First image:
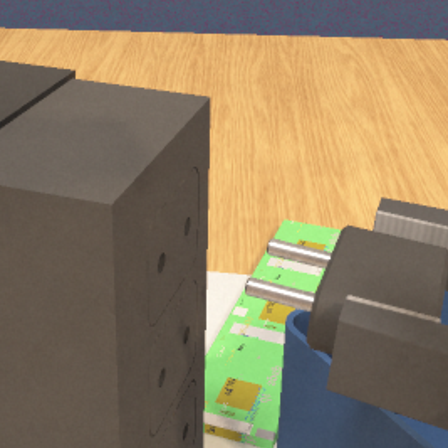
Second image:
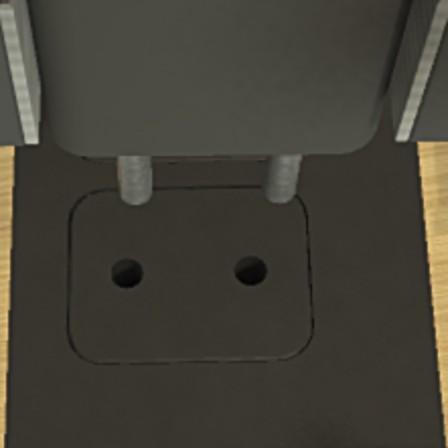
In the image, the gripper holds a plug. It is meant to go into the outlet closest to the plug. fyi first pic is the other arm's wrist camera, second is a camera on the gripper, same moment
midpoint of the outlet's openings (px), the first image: (174, 244)
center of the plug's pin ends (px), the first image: (258, 265)
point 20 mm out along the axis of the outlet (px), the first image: (251, 258)
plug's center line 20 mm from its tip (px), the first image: (339, 285)
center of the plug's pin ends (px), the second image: (207, 192)
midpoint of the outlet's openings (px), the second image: (188, 272)
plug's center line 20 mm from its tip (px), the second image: (212, 87)
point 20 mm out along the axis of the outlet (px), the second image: (188, 202)
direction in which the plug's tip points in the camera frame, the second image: [0.00, 0.34, 0.94]
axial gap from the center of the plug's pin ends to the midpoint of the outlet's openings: 22 mm
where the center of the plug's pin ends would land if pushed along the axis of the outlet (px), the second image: (205, 271)
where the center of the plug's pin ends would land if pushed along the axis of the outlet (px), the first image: (171, 249)
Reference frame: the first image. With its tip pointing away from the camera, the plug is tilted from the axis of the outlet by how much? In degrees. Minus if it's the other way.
-1
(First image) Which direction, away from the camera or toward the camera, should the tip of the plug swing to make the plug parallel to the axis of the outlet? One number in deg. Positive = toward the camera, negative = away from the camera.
-1
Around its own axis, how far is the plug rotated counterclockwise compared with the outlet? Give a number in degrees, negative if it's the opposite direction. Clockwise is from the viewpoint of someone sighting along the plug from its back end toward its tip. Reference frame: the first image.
0
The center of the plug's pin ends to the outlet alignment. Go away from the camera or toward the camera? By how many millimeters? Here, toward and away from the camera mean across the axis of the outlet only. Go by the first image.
away, 2 mm
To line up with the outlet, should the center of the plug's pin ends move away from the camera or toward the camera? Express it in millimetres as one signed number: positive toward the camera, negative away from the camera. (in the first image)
-2
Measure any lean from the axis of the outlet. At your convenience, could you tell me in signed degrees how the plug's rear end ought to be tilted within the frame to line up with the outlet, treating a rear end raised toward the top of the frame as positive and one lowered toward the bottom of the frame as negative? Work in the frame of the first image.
+4°
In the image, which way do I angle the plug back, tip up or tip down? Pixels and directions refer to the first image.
Tip down
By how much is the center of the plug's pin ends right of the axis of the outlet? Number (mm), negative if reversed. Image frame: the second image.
+2
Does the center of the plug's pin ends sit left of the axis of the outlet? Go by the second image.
no
